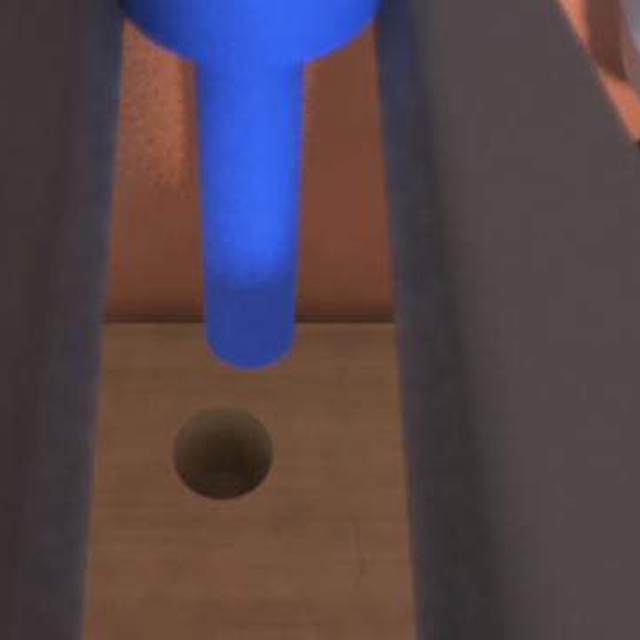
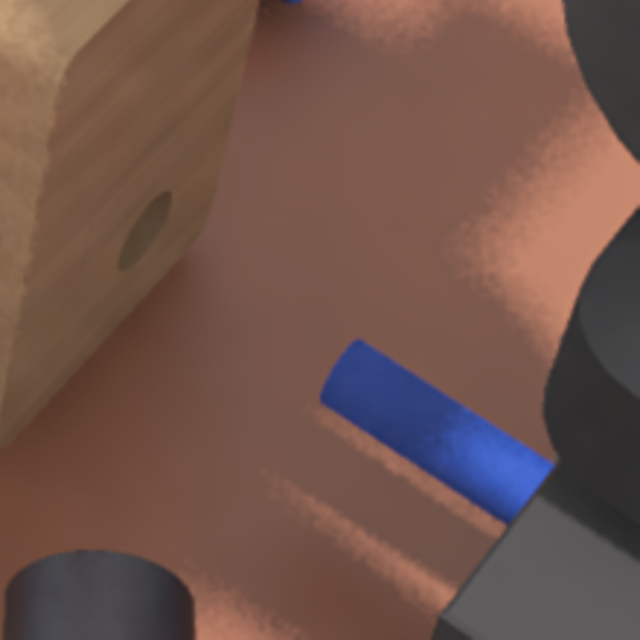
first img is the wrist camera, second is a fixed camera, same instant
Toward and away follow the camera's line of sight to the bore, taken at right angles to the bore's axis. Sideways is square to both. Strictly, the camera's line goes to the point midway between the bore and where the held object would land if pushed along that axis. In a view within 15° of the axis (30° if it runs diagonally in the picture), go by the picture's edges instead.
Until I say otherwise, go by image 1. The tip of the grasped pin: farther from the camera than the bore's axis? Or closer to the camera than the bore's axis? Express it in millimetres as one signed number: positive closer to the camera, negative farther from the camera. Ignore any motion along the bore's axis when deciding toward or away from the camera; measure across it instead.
2.1
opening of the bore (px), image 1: [222, 452]
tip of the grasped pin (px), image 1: [248, 328]
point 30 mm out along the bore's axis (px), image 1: [218, 302]
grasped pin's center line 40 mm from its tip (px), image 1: [248, 45]
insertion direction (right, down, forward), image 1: [0.00, 0.71, 0.70]
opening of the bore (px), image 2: [145, 231]
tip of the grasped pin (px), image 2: [340, 370]
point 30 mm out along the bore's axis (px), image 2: [361, 372]
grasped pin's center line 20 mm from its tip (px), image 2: [494, 471]
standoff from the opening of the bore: 28.5 mm
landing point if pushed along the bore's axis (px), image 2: [133, 235]
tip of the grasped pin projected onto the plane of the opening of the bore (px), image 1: [248, 469]
